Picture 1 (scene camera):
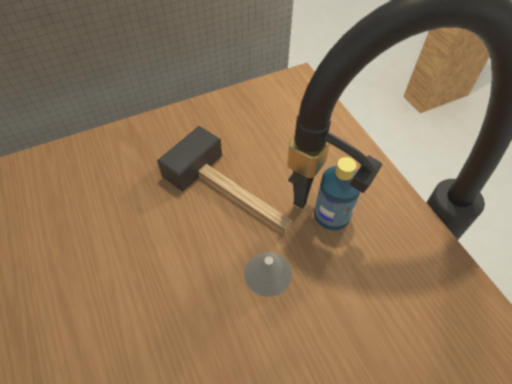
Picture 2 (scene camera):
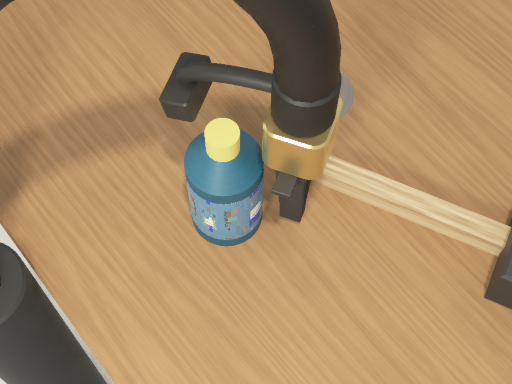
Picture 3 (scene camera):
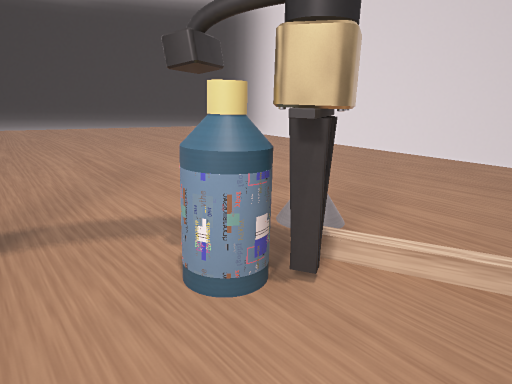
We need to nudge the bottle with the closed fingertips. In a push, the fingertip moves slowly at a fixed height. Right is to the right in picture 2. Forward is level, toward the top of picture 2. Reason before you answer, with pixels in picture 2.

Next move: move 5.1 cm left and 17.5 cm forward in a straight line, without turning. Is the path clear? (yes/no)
Path of the gripper's tip: [292, 212] to [239, 62]
Height above the table: 0.9 cm to 0.9 cm
Nothing is in the way.
Answer: yes
